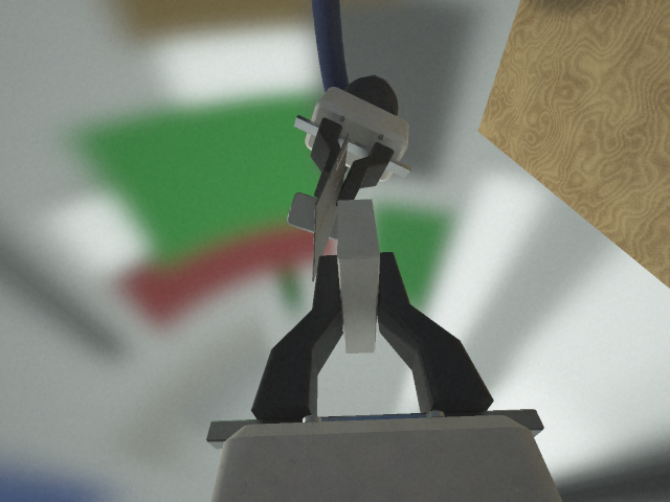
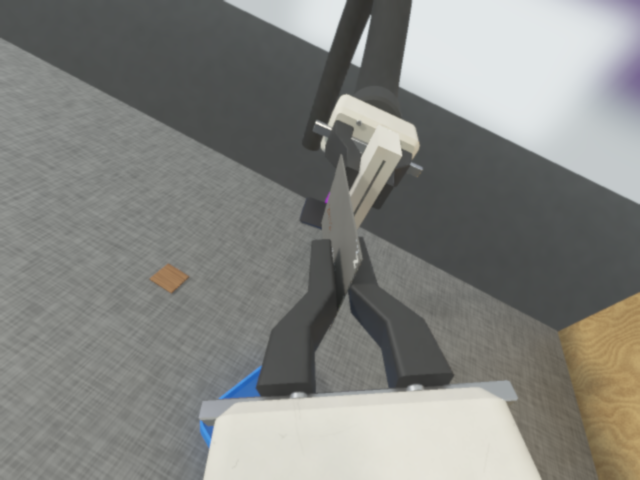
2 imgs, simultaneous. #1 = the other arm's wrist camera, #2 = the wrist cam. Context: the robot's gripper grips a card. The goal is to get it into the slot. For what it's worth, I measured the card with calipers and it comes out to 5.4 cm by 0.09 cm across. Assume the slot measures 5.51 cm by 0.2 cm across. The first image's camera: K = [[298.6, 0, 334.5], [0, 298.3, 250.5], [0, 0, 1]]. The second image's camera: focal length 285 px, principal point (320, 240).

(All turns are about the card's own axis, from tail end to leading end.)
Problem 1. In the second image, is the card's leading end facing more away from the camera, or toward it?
away
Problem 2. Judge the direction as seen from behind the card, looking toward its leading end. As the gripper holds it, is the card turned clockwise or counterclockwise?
clockwise
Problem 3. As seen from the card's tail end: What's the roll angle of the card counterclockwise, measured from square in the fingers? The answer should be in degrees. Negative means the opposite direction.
-16.1
